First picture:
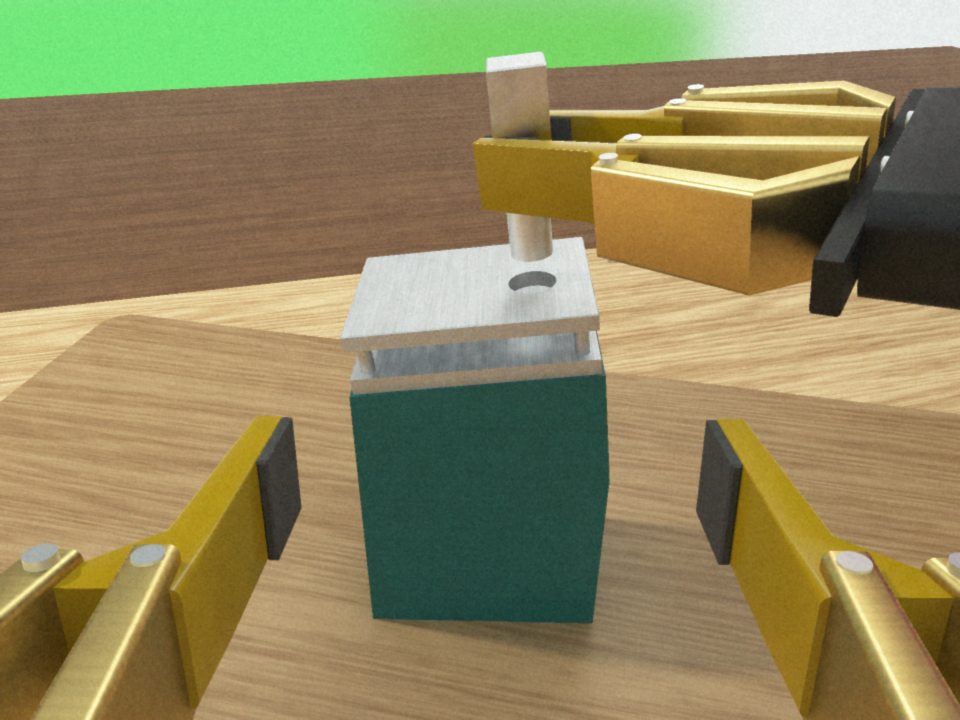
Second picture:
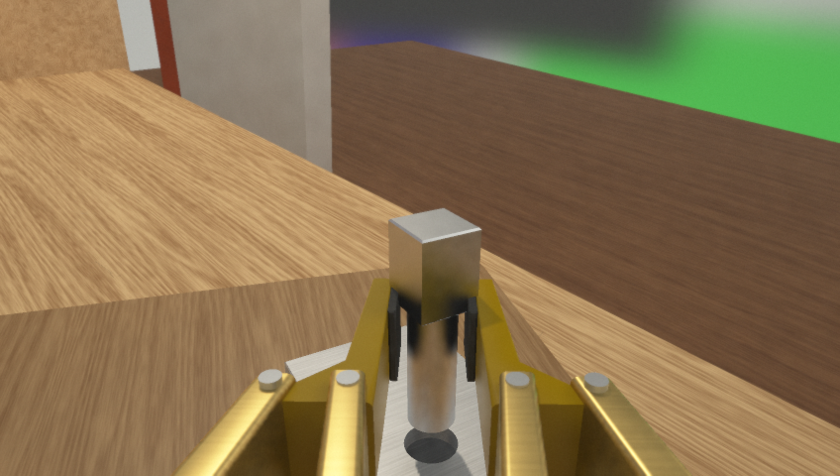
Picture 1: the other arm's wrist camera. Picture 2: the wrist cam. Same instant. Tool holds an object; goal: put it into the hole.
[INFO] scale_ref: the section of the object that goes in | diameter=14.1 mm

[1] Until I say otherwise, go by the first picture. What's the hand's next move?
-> It's lined up and straight, so slide it straight in.
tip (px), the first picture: (531, 252)
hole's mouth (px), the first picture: (532, 281)
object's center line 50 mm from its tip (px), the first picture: (518, 100)
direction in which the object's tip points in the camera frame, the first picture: [0.12, 0.84, 0.53]
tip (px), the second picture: (431, 416)
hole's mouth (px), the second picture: (430, 442)
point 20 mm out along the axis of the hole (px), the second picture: (431, 389)
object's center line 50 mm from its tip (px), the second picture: (433, 263)
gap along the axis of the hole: 11.1 mm
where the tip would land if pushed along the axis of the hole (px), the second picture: (430, 445)
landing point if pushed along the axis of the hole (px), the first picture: (534, 282)
